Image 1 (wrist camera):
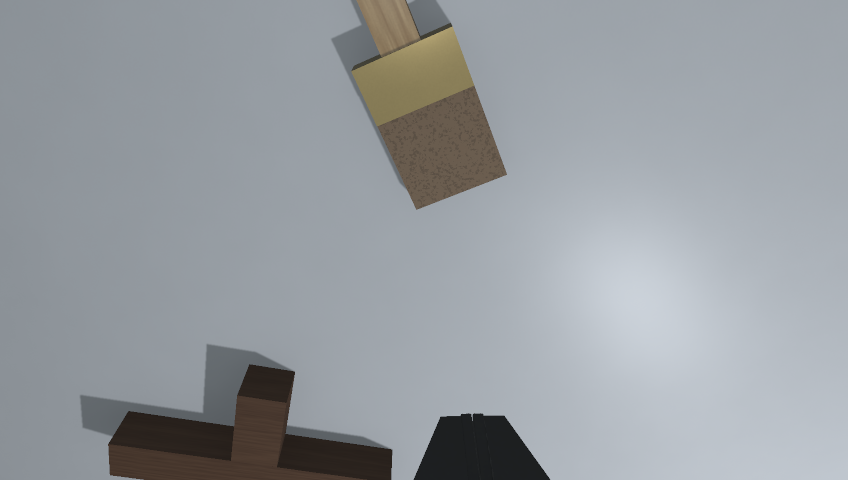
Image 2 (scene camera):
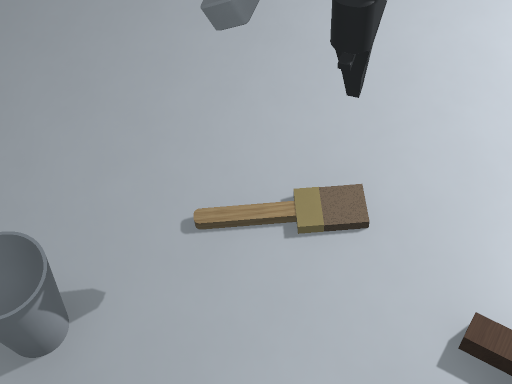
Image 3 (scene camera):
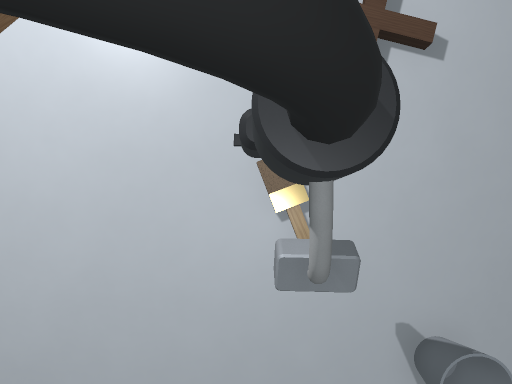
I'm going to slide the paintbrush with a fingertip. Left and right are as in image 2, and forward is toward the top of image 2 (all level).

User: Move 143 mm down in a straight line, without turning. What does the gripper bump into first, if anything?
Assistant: Nothing
